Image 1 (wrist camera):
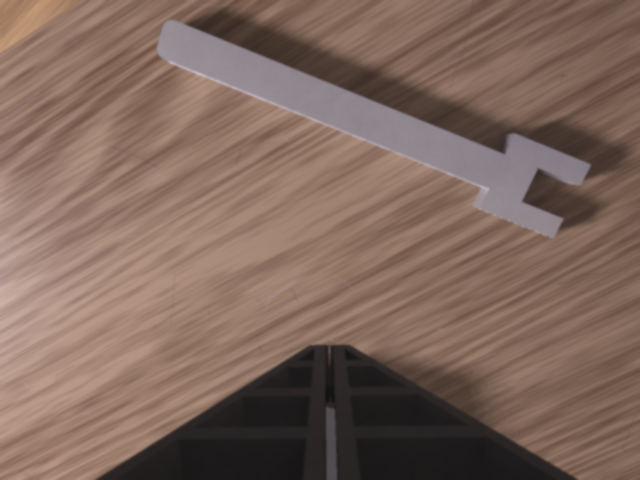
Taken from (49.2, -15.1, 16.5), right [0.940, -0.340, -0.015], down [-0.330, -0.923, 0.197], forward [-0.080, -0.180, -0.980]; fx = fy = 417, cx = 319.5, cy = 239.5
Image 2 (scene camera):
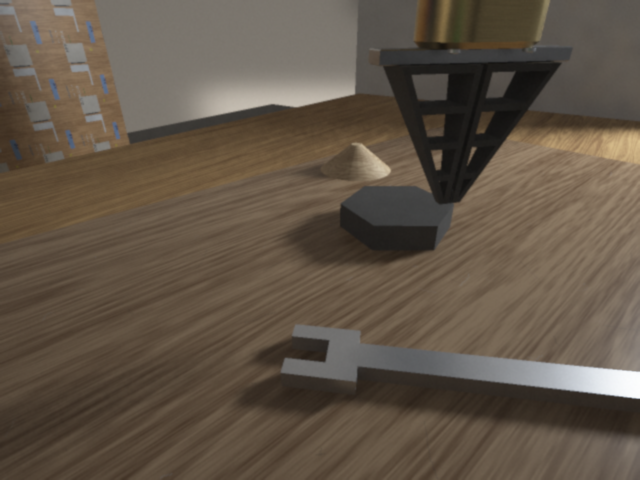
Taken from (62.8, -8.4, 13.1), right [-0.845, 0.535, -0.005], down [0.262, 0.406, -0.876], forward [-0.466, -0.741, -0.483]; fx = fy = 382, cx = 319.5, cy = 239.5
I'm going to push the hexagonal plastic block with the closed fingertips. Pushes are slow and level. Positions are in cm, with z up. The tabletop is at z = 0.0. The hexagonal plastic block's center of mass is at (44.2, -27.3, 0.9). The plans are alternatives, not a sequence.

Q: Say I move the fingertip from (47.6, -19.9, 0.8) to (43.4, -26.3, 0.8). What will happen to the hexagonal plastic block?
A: It slides, and turns counterclockwise by about 20° (seen from above).

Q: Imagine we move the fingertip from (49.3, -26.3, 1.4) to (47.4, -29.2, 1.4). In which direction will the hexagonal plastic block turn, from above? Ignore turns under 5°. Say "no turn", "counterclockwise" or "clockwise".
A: clockwise

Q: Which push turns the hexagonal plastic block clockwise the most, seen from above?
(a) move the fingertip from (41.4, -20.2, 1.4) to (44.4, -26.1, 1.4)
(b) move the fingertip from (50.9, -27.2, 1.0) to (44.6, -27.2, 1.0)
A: (a)

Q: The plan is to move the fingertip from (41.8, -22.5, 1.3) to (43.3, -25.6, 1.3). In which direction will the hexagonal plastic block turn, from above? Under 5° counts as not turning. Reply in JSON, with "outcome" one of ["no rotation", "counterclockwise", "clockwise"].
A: {"outcome": "no rotation"}

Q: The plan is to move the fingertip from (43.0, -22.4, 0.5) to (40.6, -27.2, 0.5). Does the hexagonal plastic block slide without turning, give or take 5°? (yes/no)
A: no

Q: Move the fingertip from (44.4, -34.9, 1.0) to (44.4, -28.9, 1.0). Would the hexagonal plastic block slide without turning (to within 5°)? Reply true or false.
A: true

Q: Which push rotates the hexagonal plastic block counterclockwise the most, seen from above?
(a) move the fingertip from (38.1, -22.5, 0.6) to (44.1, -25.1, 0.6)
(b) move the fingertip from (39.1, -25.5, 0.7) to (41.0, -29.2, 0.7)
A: (b)
